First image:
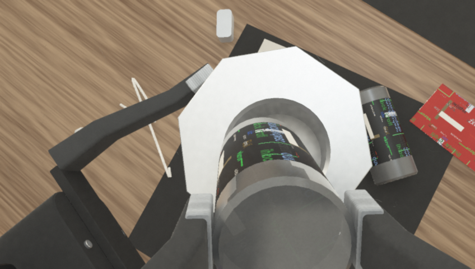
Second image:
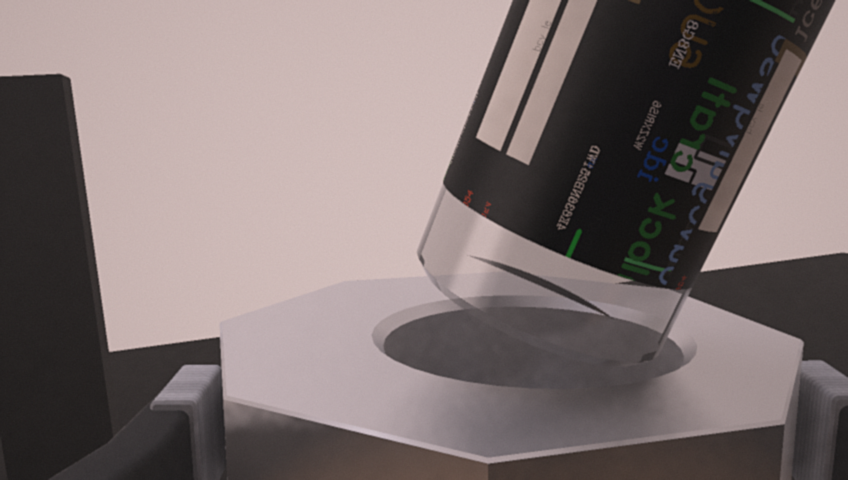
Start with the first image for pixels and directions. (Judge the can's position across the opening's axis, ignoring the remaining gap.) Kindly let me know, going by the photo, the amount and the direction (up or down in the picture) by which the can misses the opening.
Down, 4.2 mm
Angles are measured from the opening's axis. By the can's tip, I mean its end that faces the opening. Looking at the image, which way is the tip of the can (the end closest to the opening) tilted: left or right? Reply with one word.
left
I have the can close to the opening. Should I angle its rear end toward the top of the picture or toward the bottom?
Top
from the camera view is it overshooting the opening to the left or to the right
to the left
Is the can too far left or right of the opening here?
left
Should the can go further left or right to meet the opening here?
right
